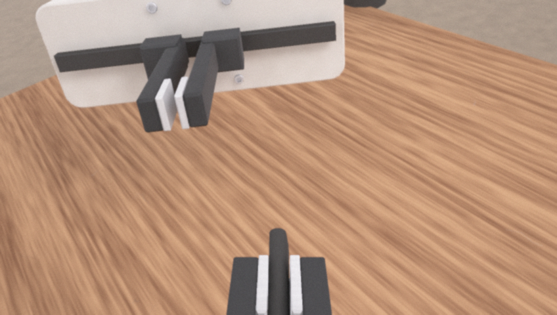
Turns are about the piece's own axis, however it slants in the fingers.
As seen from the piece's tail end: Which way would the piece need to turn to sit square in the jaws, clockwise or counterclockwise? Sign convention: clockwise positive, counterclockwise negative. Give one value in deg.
+8
